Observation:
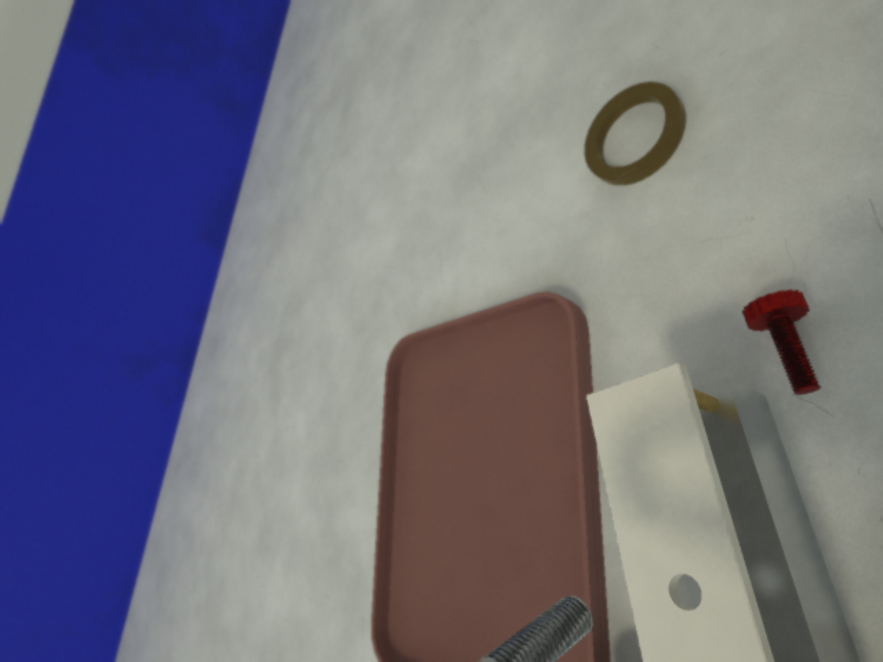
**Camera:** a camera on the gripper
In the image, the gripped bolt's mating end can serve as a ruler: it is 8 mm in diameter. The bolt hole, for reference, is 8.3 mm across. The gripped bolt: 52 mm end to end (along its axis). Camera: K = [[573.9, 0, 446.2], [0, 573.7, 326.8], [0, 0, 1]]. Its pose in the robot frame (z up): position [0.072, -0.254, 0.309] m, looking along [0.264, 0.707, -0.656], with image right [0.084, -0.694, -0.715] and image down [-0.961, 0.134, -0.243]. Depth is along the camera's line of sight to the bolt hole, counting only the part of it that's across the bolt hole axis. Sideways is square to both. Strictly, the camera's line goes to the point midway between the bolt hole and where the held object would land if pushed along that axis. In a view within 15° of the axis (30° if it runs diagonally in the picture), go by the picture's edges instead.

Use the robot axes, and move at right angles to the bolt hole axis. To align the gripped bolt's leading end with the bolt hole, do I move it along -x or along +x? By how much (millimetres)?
+x, 3.0 mm
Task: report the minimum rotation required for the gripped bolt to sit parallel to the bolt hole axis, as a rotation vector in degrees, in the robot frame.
[1, 20, 0]
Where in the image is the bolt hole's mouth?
(684, 591)
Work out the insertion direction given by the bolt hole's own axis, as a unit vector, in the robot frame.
[0.00, 0.00, -1.00]
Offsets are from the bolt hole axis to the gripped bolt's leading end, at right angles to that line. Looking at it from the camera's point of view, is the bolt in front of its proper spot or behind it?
behind
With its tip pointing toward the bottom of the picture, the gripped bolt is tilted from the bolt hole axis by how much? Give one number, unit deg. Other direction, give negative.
-18
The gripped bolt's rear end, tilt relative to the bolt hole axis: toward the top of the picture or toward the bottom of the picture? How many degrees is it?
down, 18°
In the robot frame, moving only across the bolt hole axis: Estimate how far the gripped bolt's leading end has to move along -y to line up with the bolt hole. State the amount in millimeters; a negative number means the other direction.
5.3
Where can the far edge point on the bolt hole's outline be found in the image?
(669, 594)
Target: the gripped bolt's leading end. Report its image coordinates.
(576, 613)
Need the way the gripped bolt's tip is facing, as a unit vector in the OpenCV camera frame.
[0.71, -0.10, 0.69]
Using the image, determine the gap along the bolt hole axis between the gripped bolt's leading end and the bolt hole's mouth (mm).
38.8 mm
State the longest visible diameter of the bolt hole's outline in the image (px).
39 px
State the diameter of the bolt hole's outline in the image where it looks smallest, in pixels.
31 px
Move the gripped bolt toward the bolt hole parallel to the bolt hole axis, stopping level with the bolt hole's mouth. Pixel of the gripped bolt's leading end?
(664, 600)
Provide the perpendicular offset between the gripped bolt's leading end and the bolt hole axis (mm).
6.1 mm
